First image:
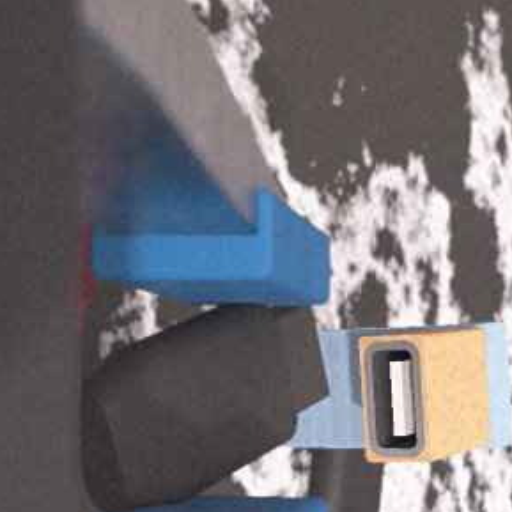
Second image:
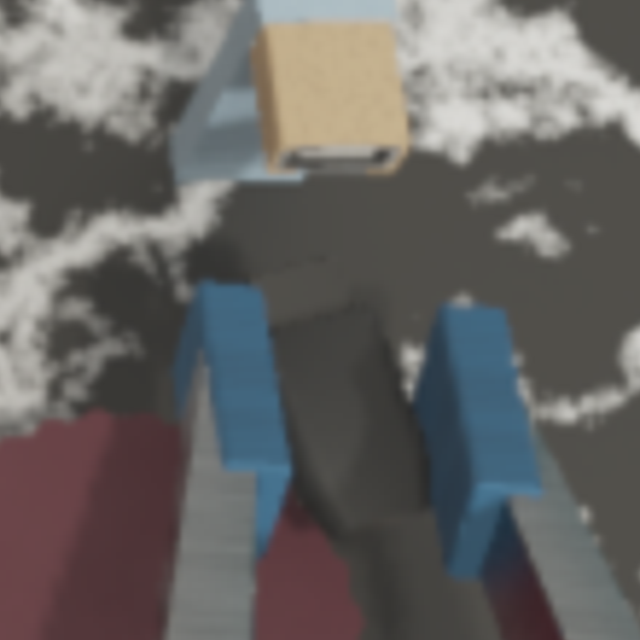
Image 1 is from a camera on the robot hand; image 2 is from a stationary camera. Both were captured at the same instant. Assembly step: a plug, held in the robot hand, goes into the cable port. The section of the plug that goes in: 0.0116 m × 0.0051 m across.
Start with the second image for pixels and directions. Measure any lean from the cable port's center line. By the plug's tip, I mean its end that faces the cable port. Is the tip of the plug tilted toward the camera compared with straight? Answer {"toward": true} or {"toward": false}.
{"toward": true}
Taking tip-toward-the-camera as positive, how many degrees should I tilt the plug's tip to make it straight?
-9 degrees
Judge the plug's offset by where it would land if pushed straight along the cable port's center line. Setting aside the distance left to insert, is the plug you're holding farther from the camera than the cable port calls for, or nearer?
Farther
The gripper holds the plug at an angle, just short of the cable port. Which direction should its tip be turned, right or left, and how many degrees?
Right, 12 degrees
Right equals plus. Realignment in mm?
7.9 mm
